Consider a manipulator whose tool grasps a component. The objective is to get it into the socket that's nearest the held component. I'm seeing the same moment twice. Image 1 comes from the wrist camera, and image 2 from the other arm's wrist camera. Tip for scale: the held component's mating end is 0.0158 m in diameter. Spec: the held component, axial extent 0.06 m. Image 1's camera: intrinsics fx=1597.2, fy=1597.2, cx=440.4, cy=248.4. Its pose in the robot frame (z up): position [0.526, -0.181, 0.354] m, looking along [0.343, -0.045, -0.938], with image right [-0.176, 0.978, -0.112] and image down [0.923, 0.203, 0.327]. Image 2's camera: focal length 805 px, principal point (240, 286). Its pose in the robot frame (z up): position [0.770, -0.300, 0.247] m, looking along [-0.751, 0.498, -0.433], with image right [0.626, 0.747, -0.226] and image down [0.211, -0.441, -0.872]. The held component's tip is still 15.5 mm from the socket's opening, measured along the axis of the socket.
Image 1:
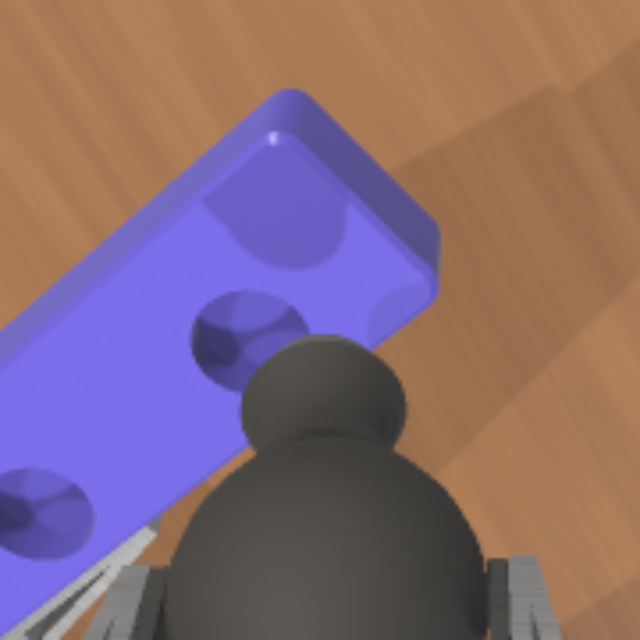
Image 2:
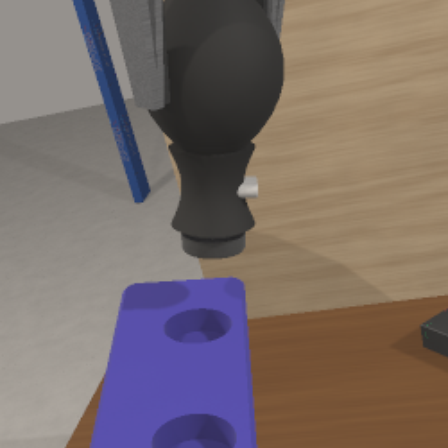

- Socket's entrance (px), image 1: (251, 343)
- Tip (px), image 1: (323, 384)
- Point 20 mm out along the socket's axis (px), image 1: (231, 425)
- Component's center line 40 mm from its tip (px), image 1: (328, 585)
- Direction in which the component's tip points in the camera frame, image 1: [-0.08, -0.45, 0.89]
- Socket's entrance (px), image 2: (197, 325)
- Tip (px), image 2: (213, 248)
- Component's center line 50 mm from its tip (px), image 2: (210, 37)
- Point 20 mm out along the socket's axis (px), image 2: (190, 251)
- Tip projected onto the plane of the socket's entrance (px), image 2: (218, 303)
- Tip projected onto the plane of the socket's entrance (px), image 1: (332, 322)

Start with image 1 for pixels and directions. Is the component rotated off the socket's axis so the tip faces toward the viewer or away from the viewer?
Away

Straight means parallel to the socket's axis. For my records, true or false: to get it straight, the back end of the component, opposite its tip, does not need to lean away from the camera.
False

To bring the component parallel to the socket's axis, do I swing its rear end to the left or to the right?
Left

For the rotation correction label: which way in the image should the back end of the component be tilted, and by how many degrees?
Left, 5°

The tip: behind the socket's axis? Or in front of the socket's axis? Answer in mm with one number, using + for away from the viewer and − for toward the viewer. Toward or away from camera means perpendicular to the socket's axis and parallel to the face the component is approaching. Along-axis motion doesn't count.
-5.7

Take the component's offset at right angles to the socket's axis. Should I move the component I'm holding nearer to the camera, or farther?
I should move it farther.
